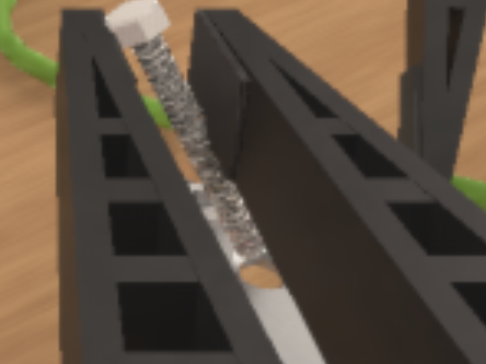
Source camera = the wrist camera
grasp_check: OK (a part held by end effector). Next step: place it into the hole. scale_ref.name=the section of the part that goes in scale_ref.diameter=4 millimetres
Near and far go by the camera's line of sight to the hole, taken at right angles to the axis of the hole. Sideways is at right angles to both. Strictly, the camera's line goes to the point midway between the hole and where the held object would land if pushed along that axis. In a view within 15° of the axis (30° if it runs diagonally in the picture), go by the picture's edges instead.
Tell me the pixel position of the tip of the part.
[253, 248]

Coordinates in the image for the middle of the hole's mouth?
[261, 267]

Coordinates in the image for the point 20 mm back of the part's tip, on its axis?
[176, 99]

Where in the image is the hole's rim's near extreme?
[259, 282]

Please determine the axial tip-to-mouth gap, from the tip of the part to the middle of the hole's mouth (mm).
3

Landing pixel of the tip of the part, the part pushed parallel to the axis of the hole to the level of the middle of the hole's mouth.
[250, 267]

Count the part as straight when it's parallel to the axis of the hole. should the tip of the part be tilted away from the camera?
yes

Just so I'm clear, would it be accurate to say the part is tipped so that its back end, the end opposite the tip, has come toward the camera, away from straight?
No

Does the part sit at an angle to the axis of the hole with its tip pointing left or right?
Right
